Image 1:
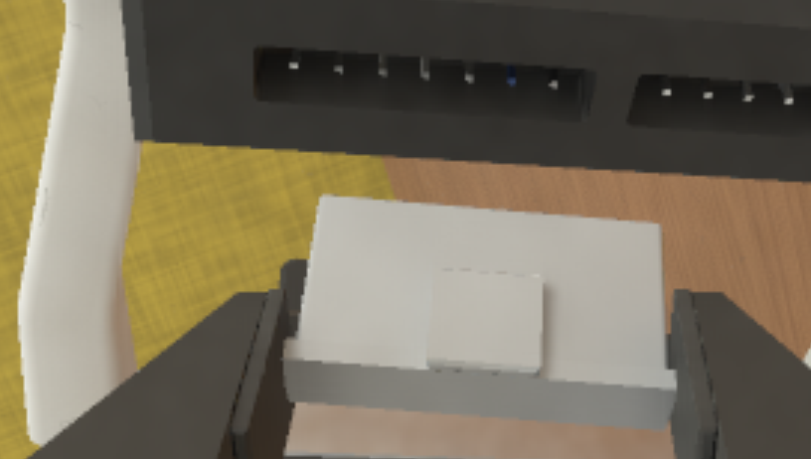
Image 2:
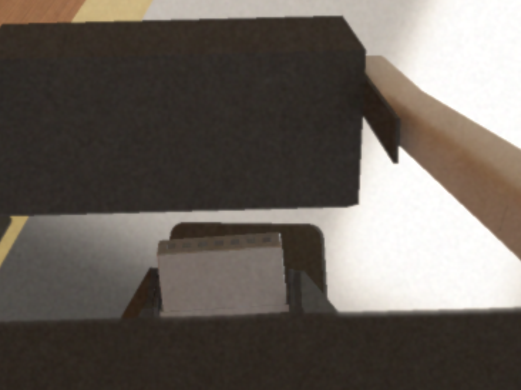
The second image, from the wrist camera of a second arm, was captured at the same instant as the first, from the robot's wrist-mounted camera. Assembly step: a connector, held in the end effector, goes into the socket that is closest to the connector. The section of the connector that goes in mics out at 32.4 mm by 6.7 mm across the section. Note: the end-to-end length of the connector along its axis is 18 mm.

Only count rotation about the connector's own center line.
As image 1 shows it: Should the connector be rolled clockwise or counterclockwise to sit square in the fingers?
counterclockwise

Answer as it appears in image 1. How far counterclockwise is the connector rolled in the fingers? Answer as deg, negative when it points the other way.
-5

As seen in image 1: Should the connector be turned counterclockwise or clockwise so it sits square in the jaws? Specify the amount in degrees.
counterclockwise, 5 degrees
